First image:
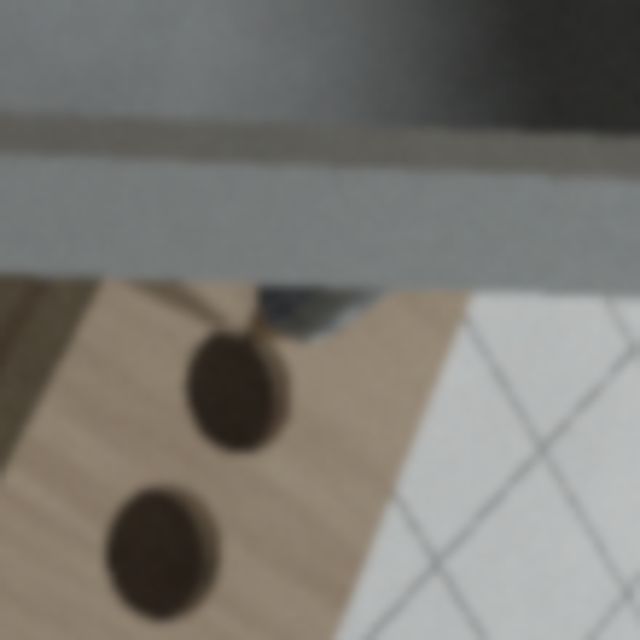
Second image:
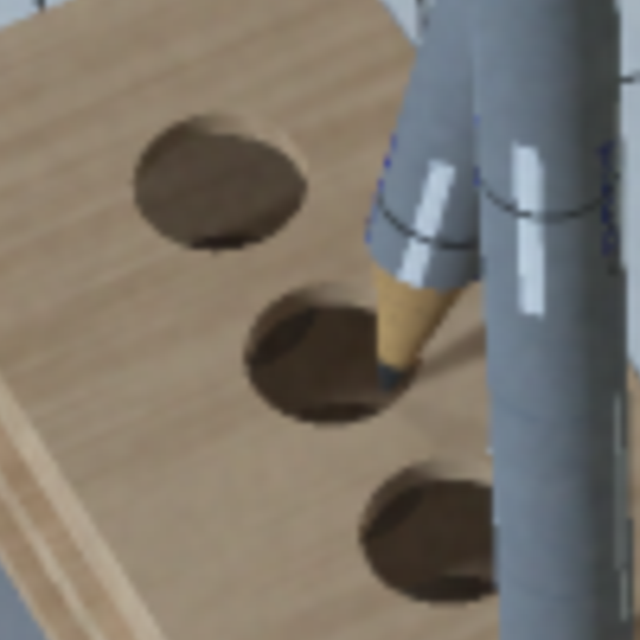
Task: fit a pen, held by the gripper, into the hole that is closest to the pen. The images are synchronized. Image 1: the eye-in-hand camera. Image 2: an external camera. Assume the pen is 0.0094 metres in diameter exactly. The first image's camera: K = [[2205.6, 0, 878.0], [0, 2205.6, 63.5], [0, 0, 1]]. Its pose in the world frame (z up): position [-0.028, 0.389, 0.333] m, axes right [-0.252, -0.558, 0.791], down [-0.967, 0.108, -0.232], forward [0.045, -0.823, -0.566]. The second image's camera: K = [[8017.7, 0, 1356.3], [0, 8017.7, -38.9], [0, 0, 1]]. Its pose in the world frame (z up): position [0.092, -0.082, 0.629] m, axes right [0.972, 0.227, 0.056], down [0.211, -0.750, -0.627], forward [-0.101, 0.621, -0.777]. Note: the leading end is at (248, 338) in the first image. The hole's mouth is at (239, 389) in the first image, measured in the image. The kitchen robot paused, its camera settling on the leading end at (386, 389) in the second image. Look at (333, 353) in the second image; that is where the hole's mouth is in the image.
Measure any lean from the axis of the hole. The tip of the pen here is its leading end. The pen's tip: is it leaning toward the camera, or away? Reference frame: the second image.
toward
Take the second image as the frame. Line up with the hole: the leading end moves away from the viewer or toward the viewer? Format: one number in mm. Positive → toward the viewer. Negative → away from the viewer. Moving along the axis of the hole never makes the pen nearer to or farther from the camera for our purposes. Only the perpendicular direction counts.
-4
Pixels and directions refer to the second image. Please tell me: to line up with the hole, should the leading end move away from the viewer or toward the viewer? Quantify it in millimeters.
away, 4 mm
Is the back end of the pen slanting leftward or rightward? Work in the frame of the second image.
It slants rightward.
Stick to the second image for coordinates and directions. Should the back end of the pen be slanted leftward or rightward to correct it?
It should be slanted leftward.
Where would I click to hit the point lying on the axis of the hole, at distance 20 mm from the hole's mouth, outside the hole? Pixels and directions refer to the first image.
(370, 358)
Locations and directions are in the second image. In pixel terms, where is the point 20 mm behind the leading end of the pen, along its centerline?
(445, 191)
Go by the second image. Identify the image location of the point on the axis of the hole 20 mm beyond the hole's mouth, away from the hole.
(321, 188)
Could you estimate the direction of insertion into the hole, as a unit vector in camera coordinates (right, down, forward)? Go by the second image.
[-0.06, 0.63, 0.78]
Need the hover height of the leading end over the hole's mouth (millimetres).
0 mm
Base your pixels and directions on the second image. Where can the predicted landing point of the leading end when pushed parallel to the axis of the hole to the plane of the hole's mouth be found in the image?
(386, 392)
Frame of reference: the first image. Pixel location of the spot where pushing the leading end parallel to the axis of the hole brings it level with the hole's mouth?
(246, 338)
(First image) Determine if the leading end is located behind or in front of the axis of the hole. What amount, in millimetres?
behind, 2 mm
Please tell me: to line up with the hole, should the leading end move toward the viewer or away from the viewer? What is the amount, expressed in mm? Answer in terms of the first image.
toward, 2 mm
